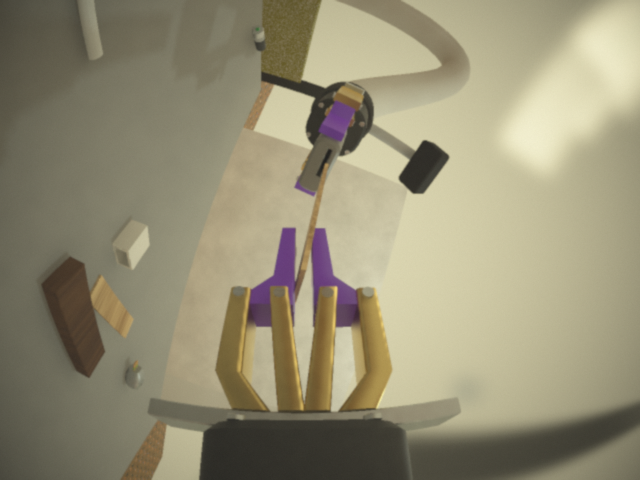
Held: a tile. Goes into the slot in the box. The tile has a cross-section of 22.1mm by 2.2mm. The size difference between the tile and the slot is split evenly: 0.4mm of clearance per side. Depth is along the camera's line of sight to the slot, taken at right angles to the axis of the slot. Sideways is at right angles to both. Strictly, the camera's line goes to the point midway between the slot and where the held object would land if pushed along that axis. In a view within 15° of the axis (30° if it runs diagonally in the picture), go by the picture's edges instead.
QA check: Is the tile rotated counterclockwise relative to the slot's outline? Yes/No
Yes
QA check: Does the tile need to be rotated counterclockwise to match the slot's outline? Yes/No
No
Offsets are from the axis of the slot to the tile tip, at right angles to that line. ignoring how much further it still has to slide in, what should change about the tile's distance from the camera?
make it closer
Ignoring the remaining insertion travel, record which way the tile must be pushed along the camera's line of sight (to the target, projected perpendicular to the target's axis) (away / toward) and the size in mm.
Toward, 5 mm
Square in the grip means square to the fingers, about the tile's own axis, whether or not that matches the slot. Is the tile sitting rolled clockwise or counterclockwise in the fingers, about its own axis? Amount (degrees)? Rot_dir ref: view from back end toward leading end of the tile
12 degrees clockwise
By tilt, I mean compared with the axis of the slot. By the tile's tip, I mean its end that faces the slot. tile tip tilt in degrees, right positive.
-4
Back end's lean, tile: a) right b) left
a
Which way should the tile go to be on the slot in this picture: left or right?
left
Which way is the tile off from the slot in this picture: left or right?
right
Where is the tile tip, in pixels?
(322, 177)
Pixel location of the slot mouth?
(323, 163)
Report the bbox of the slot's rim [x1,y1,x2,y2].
[315, 148, 332, 177]
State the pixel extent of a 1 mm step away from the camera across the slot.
1.3
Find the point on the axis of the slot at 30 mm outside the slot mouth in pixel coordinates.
(315, 182)
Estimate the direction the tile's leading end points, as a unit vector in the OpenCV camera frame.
[0.11, -0.63, 0.77]
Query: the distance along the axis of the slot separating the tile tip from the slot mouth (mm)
10
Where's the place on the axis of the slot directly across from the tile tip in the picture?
(321, 169)
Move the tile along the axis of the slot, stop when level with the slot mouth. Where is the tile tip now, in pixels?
(325, 171)
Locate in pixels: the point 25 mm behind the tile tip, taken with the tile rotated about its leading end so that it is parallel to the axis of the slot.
(315, 195)
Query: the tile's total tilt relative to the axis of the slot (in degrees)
4
